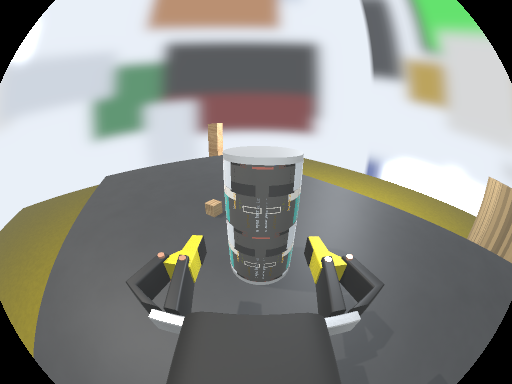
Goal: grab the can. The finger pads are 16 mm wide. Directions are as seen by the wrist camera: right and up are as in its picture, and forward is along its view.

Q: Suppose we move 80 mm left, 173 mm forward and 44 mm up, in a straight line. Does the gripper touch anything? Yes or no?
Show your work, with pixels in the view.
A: Path of the gripper's tip: (255, 246) to (209, 189)
Height above the table: 61 mm to 37 mm
After 22 mm, a finger hits the can at (290, 225).
Answer: Yes
